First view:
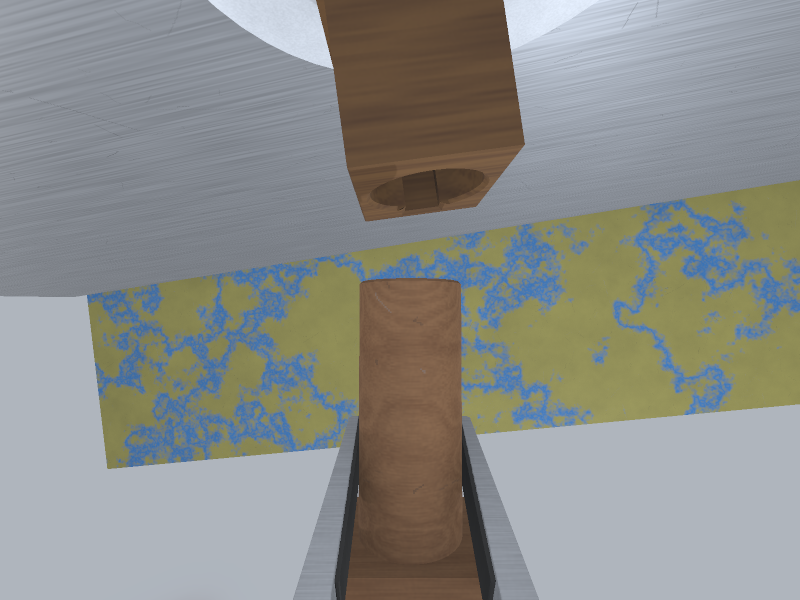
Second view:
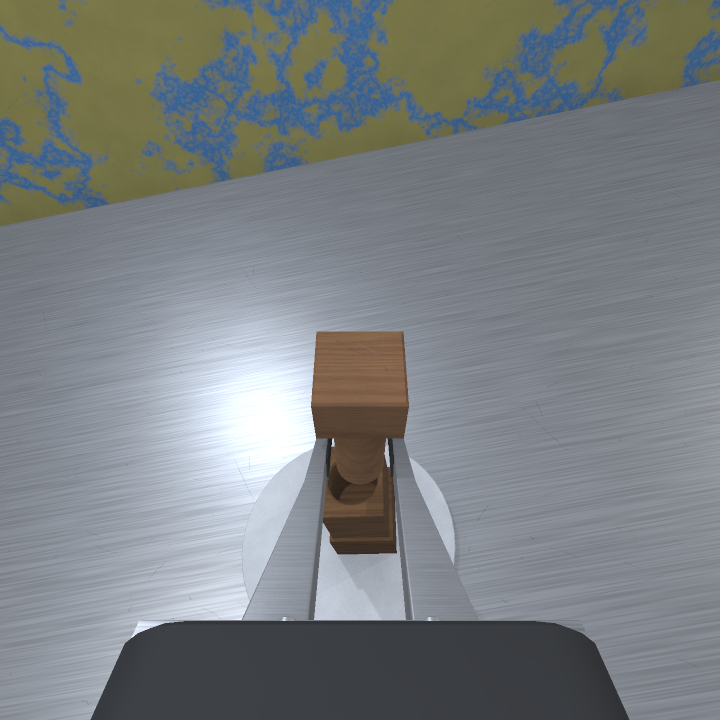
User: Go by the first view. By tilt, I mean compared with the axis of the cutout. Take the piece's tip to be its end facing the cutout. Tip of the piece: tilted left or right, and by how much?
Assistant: Right by 8°
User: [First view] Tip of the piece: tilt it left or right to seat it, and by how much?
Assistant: Left by 8°
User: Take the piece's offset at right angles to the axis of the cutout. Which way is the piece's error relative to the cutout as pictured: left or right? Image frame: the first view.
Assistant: Left
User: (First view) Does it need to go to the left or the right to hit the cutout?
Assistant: right
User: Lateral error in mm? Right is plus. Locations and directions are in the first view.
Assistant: -7.2 mm
